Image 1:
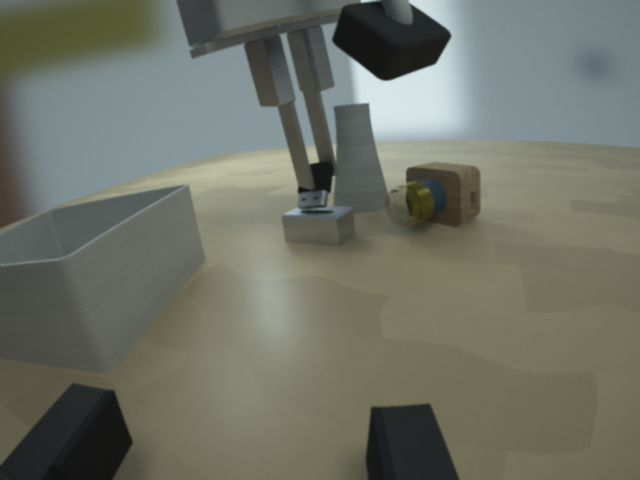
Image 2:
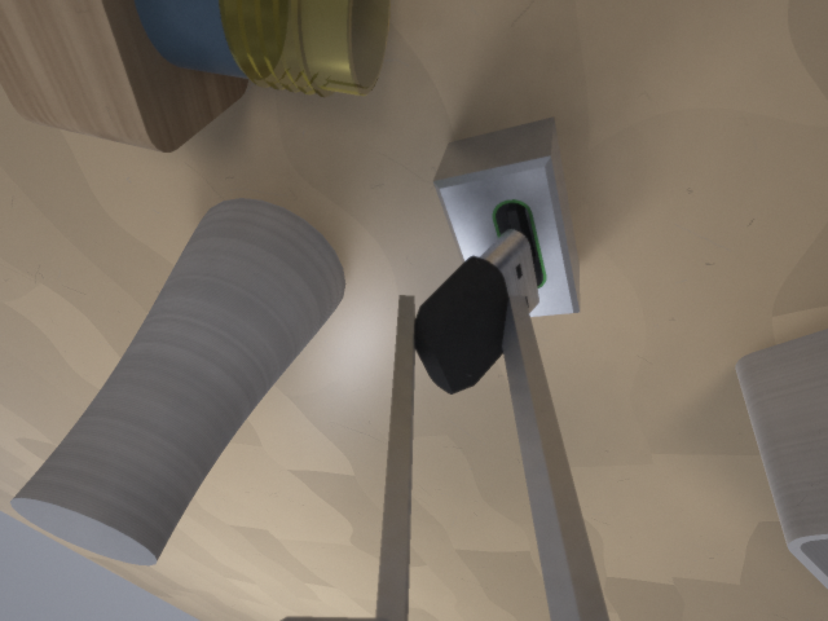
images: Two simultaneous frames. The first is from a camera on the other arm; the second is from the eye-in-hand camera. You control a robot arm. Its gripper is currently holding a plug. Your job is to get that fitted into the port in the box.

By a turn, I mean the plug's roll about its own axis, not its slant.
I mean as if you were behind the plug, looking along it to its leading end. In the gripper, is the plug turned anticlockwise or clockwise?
Anticlockwise

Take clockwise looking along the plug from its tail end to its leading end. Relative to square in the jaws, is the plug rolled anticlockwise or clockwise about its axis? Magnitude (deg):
Anticlockwise, 22°
